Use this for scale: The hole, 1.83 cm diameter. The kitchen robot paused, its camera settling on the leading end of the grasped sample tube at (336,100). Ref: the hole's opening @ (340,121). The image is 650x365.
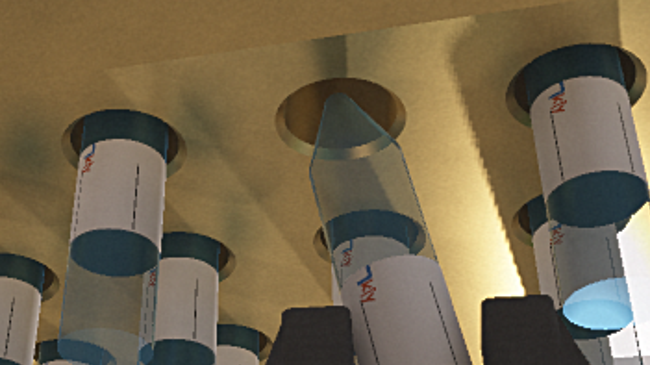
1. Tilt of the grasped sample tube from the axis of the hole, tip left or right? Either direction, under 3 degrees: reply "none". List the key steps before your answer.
Tip at (336,100)
30 mm back along its center line: (383,259)
If it were straight, that would be at (343,264)
The difference has a component of 40.3 px right
At about 7.14 px/mm, that's 40.3 / 7.14 = 5.6 mm
Its rear end leans asin(5.6 / 30) = 11° that way, so its tip points left
So: Left
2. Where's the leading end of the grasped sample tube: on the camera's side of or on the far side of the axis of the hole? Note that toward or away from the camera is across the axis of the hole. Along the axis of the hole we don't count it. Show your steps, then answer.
Tip at (336,100), hole at (340,121)
Gap along the axis ≈ 0.5 mm
Pushed straight in, it lands at (336,98)
Its miss has a component of 23.1 px towards the camera
Scale that way ≈ 4.03 px/mm
Offset = 23.1 / 4.03 = 5.7 mm
So: Camera's side
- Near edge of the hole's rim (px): (338,83)
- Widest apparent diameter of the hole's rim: 114 px
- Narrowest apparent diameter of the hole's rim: 71 px
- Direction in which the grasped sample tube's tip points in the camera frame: [-0.16, -0.81, 0.56]
